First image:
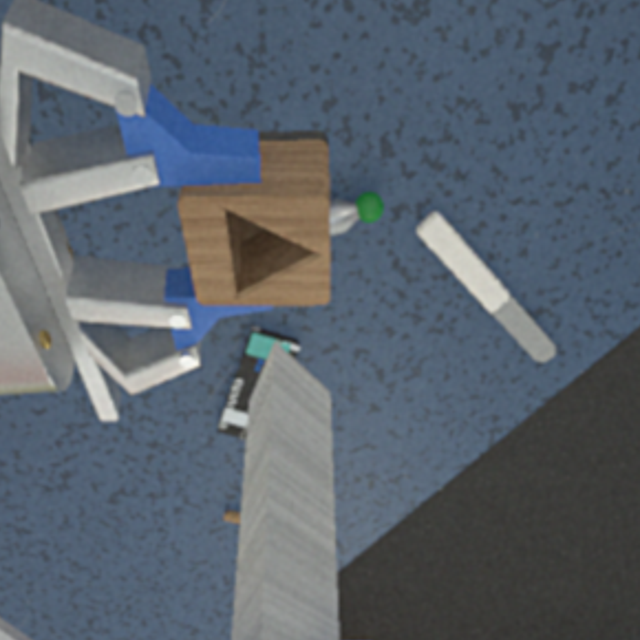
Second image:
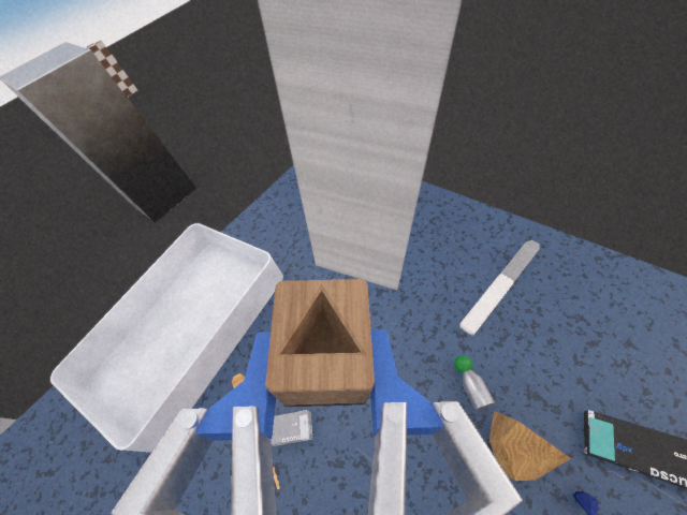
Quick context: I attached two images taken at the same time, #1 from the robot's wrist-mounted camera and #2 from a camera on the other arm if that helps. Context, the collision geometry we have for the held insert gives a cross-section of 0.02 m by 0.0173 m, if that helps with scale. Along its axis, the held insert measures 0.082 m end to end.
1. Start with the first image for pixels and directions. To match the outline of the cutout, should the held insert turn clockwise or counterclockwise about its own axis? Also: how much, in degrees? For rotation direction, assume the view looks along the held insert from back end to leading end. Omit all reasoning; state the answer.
22° counterclockwise
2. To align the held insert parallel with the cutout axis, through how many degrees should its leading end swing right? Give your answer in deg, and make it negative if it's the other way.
0
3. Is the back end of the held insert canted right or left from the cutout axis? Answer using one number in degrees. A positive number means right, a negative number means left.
0
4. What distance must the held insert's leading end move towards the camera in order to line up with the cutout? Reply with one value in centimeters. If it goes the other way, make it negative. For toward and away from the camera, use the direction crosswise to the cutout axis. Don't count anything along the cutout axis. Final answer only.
1.11
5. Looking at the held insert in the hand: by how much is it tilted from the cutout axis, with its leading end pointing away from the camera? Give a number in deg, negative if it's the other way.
2
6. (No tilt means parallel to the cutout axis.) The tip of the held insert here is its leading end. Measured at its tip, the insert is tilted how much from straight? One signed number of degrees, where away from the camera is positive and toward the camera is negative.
+2°
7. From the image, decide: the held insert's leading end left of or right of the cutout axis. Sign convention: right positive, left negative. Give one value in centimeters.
0.80
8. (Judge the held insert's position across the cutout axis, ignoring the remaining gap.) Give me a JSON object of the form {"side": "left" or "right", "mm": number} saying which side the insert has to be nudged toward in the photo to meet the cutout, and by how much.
{"side": "left", "mm": 8.0}
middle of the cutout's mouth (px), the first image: [258, 255]
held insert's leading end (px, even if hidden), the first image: [284, 377]
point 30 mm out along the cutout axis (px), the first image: [252, 337]
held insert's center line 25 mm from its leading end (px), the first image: [282, 456]
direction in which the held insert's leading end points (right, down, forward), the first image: [-0.02, -0.78, 0.62]
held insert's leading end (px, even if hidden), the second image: [363, 259]
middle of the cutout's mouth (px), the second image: [320, 329]
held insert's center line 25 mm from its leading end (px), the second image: [364, 183]
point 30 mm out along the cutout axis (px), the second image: [313, 285]
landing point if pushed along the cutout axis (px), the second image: [358, 309]
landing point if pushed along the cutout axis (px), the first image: [288, 295]
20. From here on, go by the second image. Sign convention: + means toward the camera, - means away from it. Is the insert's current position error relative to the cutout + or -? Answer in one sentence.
The error is -.
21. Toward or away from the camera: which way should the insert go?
Toward the camera
